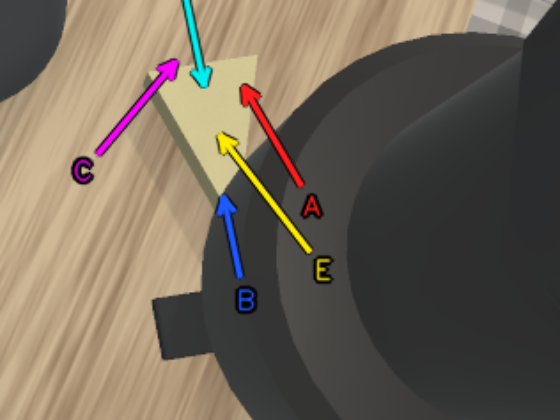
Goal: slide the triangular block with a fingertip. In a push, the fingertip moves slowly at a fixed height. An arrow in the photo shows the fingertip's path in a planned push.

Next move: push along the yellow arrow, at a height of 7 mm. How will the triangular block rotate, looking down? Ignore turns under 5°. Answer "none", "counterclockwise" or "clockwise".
clockwise
